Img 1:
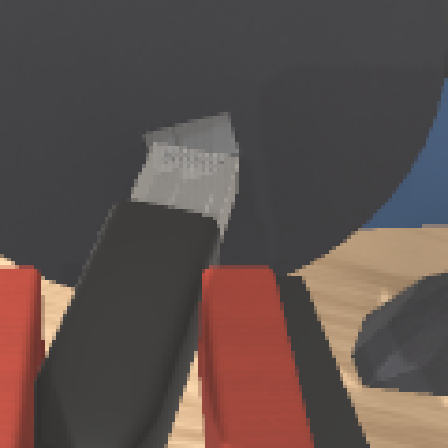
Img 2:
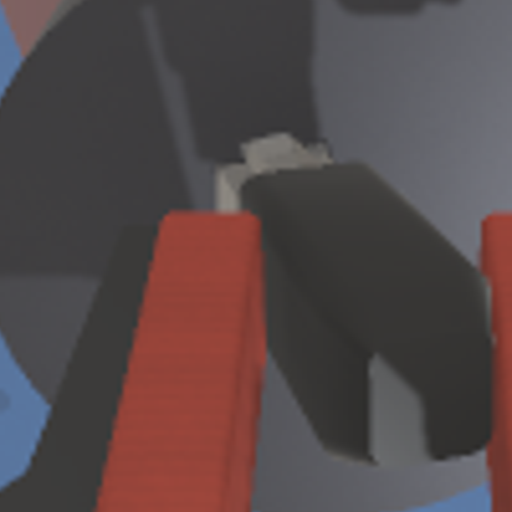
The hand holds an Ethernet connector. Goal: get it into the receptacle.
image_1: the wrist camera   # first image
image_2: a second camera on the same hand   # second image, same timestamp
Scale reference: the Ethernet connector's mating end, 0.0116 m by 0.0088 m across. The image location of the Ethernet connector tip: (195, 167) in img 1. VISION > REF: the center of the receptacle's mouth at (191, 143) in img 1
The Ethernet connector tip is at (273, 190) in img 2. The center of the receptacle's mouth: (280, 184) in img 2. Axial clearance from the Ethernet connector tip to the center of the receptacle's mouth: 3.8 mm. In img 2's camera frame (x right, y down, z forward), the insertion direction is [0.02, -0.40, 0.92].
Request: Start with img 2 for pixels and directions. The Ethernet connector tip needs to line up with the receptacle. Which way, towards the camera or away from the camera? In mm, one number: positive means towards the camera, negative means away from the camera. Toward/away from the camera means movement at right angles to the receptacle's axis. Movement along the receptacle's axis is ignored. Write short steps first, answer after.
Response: Img 2: leading end at (273, 190), receptacle at (280, 184)
Img 1: leading end at (195, 167), receptacle at (191, 143)
Let g be the gap along the axis, d the offset away from img 2's camera, and s the offset to the right in img 2
s ≈ -0.6 mm
In img 2 it looks 0.7 mm out along the axis: 0.47 g + 0.88 d = 0.7
In img 1 it looks 3.2 mm out along the axis: 0.53 g - 0.8 d - 0.28 s = 3.2
Solving: g = 3.8 mm, d = -1.3 mm
=> -1.3

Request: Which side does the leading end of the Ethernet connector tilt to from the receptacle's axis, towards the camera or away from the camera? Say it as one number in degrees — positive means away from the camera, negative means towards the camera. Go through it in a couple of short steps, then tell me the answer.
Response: Leading end at (273, 190)
30 mm back along its center line: (356, 299)
If it were straight, that would be at (242, 360)
The difference has a component of 65.4 px towards the camera
At about 10.14 px/mm, that's 65.4 / 10.14 = 6.4 mm
Its tail end leans asin(6.4 / 30) = 12° that way, so its leading end points away from the camera
=> 12

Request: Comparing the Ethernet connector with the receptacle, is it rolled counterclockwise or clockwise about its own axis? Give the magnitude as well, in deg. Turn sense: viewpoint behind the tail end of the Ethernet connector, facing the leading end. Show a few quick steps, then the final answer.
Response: Across its leading end, its midline runs from (217, 197) to (327, 184)
Matched to the receptacle, that would run from (220, 211) to (325, 169)
So it's rolled about 16° clockwise
=> 16° clockwise

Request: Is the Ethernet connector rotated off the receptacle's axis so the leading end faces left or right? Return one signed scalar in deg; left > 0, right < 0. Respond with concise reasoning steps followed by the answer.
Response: Leading end at (273, 190)
30 mm back along its center line: (356, 299)
If it were straight, that would be at (242, 360)
The difference has a component of 101.4 px right
At about 11.98 px/mm, that's 101.4 / 11.98 = 8.5 mm
Its tail end leans asin(8.5 / 30) = 16° that way, so its leading end points left
=> 16

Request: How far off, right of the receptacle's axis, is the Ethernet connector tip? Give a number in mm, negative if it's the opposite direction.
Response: -0.6

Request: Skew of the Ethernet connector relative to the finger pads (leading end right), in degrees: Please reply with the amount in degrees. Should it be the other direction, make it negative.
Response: -17
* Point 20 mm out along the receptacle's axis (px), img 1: (204, 230)
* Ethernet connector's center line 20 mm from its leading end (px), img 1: (155, 274)
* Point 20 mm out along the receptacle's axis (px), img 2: (262, 285)
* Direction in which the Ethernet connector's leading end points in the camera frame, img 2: [-0.29, -0.22, 0.93]
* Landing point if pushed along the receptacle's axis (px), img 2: (276, 173)
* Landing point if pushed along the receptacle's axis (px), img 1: (193, 152)
